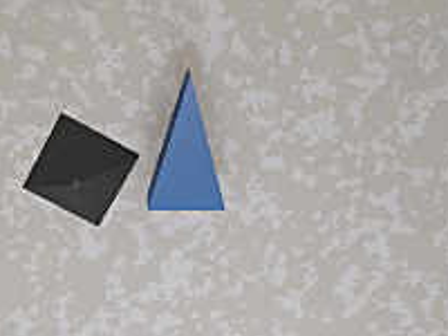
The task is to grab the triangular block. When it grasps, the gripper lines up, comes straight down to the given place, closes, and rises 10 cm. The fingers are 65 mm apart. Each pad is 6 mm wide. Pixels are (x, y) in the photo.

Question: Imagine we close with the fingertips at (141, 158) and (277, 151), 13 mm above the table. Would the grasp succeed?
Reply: Yes.
